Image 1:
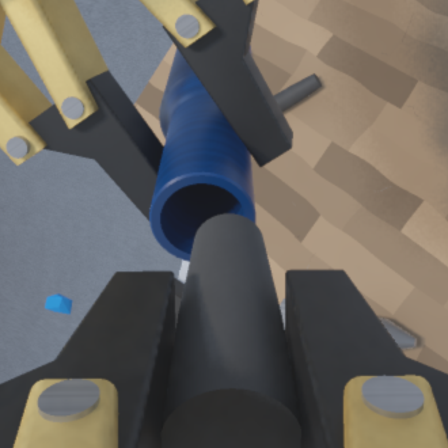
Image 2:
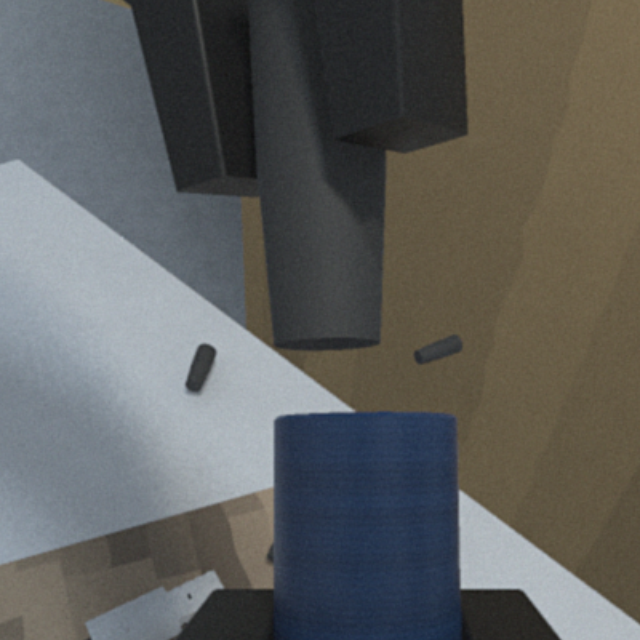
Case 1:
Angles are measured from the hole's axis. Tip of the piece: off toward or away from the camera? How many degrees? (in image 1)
Away, 2°
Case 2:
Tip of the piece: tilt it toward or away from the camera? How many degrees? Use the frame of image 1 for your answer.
Toward, 2°
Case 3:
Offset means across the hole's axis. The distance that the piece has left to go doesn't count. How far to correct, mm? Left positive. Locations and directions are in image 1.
4.5 mm
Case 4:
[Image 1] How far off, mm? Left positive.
-4.5 mm
